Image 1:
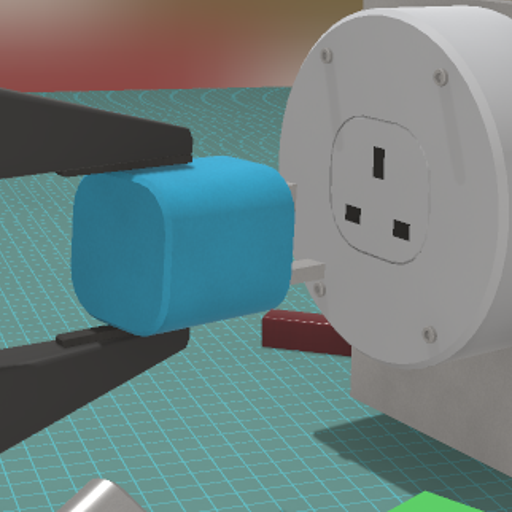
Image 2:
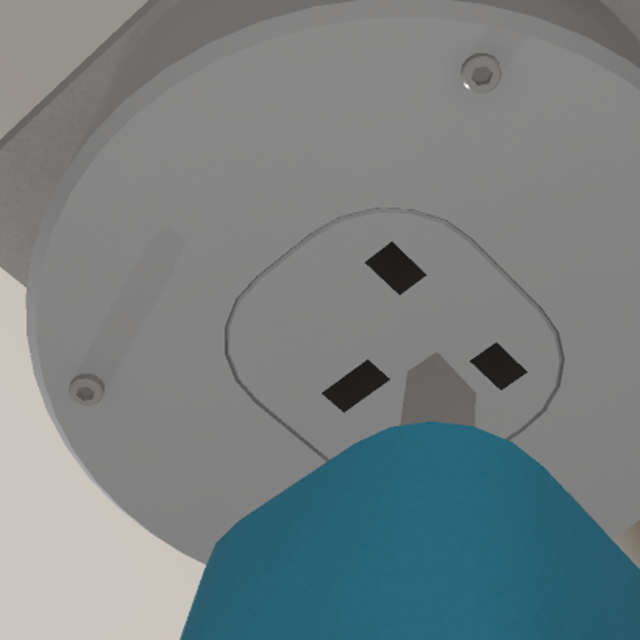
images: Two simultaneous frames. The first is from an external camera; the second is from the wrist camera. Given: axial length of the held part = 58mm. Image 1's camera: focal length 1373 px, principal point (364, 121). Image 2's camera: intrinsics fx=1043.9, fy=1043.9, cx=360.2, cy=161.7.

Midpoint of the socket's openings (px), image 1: (377, 189)
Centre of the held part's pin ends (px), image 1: (290, 225)
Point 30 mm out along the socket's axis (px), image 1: (290, 200)
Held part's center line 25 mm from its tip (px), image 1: (220, 235)
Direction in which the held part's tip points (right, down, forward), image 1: [0.68, -0.05, 0.73]
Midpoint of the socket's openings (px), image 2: (396, 357)
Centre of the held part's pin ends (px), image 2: (439, 492)
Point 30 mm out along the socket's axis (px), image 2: (409, 521)
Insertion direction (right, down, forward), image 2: [-0.02, -0.45, 0.89]
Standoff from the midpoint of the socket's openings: 31.4 mm
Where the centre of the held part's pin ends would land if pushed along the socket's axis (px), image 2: (419, 323)
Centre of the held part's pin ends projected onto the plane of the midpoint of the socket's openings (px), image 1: (381, 211)
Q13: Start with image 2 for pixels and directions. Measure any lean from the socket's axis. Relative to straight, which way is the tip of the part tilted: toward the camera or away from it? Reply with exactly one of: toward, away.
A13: away
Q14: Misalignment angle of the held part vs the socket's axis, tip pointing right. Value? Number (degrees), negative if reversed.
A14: 7
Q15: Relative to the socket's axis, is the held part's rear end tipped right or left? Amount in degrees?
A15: 7° left
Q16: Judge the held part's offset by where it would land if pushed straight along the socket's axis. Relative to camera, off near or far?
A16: Near
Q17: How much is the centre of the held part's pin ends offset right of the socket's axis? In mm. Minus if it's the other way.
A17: 3.6
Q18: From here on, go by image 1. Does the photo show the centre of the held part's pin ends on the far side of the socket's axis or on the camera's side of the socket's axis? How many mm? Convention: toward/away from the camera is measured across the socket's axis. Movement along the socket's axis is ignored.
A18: 0.4 mm to the camera's side
